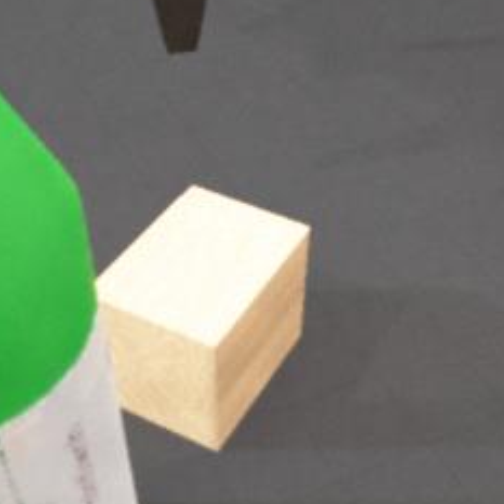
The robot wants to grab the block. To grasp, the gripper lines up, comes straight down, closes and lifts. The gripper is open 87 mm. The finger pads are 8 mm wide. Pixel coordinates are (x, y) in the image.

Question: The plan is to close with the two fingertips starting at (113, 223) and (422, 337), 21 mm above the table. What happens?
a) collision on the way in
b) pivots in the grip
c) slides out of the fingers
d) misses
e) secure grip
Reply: e
